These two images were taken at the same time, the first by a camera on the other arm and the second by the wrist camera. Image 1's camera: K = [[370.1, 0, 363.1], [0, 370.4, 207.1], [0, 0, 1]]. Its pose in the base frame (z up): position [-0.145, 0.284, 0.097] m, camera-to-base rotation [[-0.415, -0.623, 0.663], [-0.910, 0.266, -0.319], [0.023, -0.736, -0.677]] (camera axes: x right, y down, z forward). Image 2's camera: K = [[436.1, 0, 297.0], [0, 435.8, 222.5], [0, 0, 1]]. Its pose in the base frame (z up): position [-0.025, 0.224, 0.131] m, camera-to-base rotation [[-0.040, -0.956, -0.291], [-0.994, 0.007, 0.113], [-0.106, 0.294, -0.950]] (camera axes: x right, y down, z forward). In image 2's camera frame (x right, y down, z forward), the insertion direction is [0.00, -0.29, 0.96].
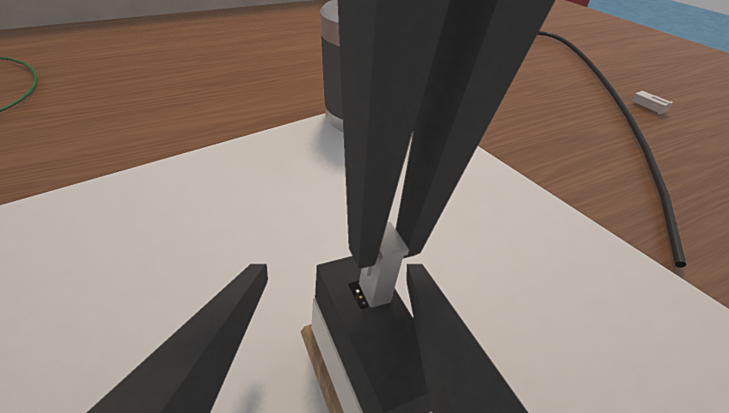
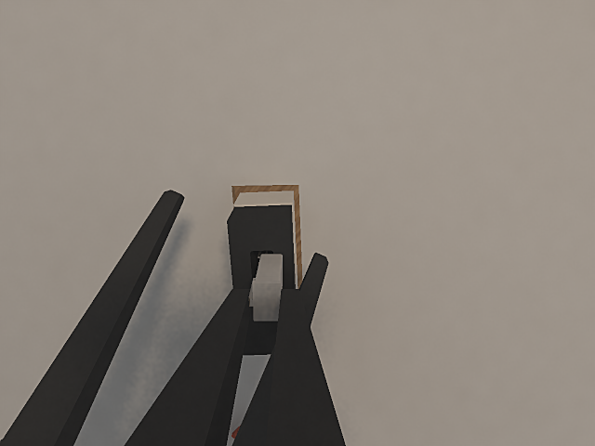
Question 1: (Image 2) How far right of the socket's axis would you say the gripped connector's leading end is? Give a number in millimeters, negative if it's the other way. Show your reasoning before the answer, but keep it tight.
Tip at (271, 268), socket at (262, 265)
Gap along the axis ≈ 0.2 mm
Pushed straight in, it lands at (271, 267)
Its miss has a component of 9.5 px right
Scale that way ≈ 2.91 px/mm
Offset = 9.5 / 2.91 = 3.3 mm
Answer: 3.3
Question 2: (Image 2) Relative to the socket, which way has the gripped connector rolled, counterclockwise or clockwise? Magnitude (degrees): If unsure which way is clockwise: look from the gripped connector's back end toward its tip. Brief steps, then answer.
Across its tip, its midline runs from (260, 268) to (282, 268)
Matched to the socket, that would run from (260, 268) to (282, 267)
So it's rolled about 2° clockwise
Answer: Clockwise, 2°
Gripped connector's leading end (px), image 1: (374, 292)
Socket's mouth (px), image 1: (364, 293)
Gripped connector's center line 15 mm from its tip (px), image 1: (381, 262)
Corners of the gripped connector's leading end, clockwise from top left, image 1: (358, 282), (378, 277), (391, 302), (370, 308)
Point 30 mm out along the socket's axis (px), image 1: (377, 226)
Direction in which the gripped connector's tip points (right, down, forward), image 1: [-0.12, 0.76, 0.64]
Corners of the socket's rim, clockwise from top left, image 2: (249, 251), (273, 250), (274, 279), (252, 280)
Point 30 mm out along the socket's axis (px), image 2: (254, 307)
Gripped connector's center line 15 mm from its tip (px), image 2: (269, 286)
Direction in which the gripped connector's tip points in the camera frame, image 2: [0.00, -0.29, 0.96]
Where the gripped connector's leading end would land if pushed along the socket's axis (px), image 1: (374, 292)
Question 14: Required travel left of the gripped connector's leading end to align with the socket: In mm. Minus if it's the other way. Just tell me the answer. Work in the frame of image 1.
3.1
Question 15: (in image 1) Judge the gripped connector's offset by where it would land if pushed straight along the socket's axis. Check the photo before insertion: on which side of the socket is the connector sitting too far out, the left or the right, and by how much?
The right, 3.1 mm
